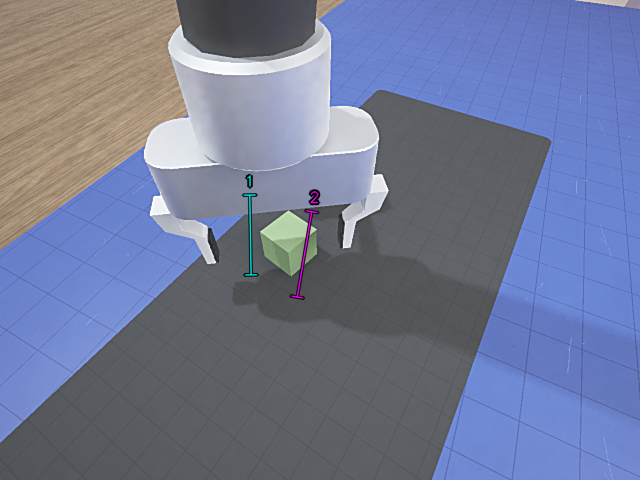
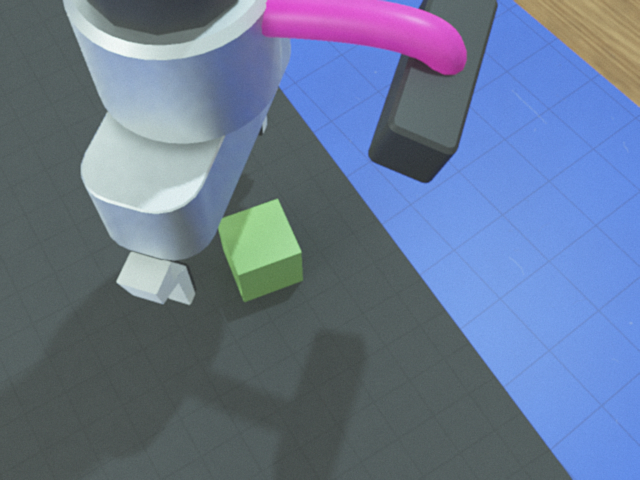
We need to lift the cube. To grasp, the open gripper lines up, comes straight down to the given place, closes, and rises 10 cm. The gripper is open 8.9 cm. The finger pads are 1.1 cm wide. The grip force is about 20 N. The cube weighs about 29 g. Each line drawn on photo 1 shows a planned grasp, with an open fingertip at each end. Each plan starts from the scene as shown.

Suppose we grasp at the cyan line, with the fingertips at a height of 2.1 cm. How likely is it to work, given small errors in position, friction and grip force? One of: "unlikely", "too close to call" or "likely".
unlikely

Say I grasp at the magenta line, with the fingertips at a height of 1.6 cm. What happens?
It slips out as the fingers close.
